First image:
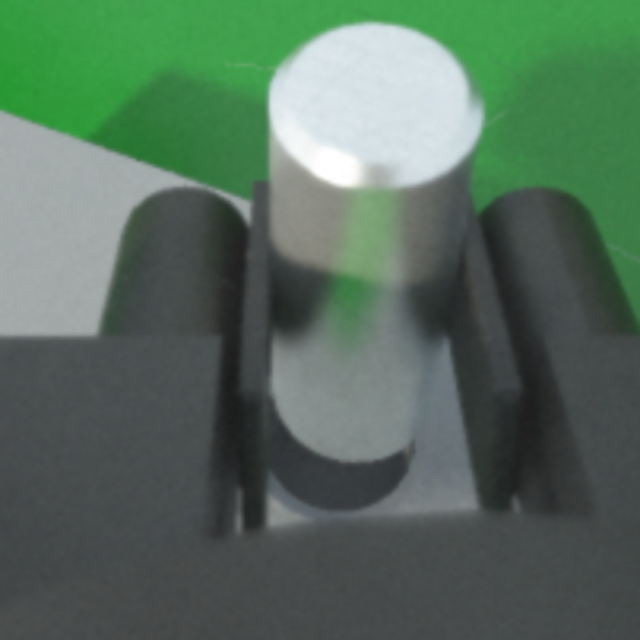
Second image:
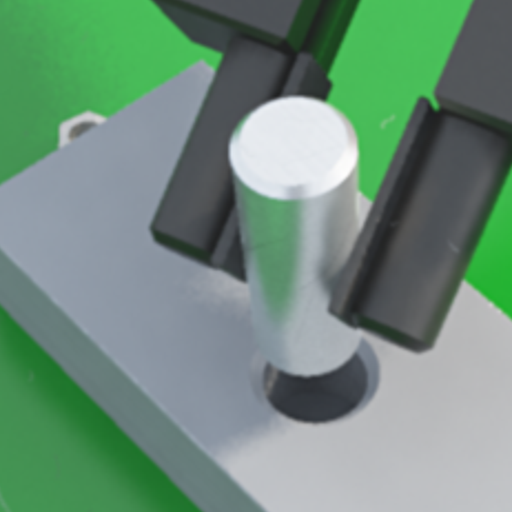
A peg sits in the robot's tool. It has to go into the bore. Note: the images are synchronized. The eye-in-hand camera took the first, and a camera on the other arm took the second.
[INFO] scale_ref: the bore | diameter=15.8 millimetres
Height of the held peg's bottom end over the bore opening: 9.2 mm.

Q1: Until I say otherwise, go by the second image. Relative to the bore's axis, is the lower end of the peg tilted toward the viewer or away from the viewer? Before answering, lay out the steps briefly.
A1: Lower end at (308, 333)
30 mm back along its center line: (298, 209)
If it were straight, that would be at (303, 192)
The difference has a component of 16.1 px toward the viewer
At about 5.95 px/mm, that's 16.1 / 5.95 = 2.7 mm
Its top leans asin(2.7 / 30) = 5° that way, so its lower end points away from the viewer
So: Away
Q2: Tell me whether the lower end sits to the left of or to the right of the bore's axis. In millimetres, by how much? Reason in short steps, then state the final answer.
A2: Lower end at (308, 333), bore at (314, 372)
Gap along the axis ≈ 9.2 mm
Pushed straight in, it lands at (309, 370)
Its miss has a component of 5.4 px to the left
Scale that way ≈ 6.79 px/mm
Offset = 5.4 / 6.79 = 0.8 mm
So: Left, 0.8 mm
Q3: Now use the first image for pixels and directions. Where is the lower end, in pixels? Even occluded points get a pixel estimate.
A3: (353, 390)
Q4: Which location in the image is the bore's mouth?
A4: (339, 427)
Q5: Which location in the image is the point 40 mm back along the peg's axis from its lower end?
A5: (374, 126)
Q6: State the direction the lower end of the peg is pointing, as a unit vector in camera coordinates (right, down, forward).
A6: [-0.01, 0.69, 0.73]
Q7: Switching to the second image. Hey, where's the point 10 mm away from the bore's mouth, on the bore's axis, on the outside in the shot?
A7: (313, 332)
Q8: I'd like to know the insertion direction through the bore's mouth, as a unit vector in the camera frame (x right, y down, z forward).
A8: [0.03, 0.54, 0.84]
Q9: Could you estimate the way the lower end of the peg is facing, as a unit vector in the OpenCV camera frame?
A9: [0.06, 0.46, 0.88]
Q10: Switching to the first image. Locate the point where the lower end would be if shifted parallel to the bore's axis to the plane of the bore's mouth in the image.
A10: (348, 426)
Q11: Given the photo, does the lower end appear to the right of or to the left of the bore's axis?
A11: Right
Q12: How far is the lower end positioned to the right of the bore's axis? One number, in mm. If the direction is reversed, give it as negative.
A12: 0.9
